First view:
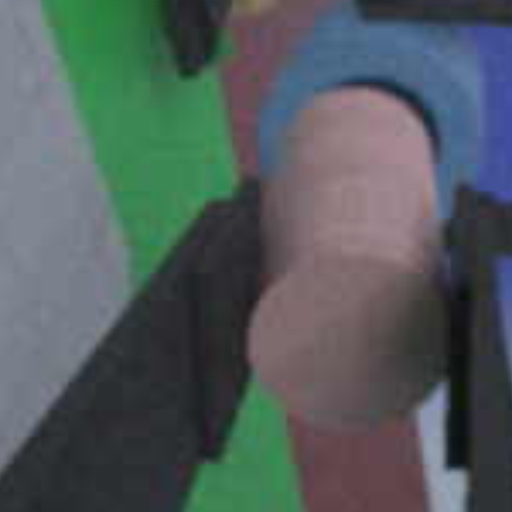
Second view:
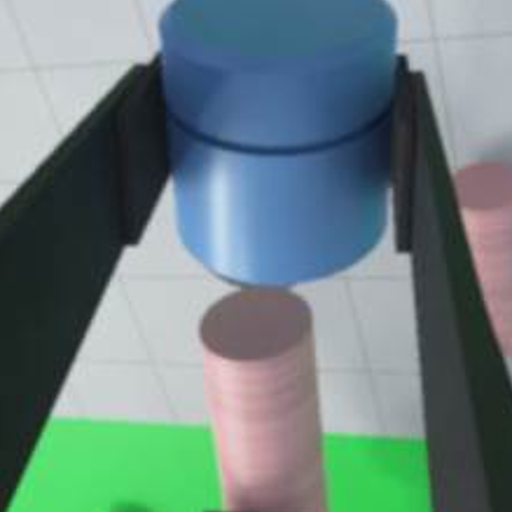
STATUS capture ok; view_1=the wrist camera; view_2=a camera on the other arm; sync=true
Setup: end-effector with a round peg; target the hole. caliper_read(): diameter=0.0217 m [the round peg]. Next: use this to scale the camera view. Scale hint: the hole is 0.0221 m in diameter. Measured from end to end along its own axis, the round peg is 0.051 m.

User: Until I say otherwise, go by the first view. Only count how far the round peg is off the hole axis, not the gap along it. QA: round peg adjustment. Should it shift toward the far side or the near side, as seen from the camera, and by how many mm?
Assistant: Far side, 5 mm

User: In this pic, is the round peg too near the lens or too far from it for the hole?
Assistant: Too near

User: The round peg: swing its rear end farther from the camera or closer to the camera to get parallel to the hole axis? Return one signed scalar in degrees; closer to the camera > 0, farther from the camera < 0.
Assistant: 3

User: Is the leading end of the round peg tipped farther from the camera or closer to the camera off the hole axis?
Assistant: Closer

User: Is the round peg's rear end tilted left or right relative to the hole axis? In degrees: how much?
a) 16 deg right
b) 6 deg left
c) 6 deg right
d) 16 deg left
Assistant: c

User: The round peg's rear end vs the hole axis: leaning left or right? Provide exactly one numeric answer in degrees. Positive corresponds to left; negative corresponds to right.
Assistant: -6
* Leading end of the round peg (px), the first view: [355, 159]
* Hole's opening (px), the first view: [370, 144]
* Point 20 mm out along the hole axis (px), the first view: [359, 183]
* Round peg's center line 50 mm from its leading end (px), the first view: [352, 337]
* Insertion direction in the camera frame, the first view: [0.00, -0.34, 0.94]
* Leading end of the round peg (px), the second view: [255, 321]
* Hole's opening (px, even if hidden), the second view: [283, 212]
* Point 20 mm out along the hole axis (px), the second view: [285, 299]
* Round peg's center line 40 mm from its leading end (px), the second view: [274, 478]
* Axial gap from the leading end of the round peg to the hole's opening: 2.6 cm
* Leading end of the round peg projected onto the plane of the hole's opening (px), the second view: [251, 211]
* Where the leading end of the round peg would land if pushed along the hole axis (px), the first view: [371, 110]

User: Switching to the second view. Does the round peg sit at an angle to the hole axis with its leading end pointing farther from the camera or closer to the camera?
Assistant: Farther

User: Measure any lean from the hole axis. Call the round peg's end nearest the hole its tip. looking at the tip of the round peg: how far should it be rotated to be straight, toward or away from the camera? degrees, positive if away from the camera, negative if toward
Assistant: -6°
